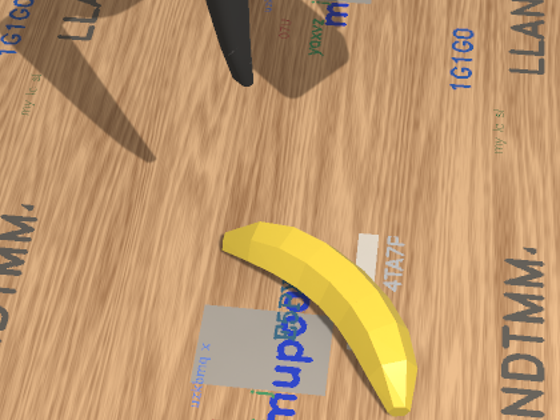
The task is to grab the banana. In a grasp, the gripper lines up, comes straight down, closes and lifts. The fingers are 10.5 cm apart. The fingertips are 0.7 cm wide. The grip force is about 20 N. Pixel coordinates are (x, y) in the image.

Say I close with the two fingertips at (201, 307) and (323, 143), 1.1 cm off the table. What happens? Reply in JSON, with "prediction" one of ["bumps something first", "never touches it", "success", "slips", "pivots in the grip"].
{"prediction": "slips"}
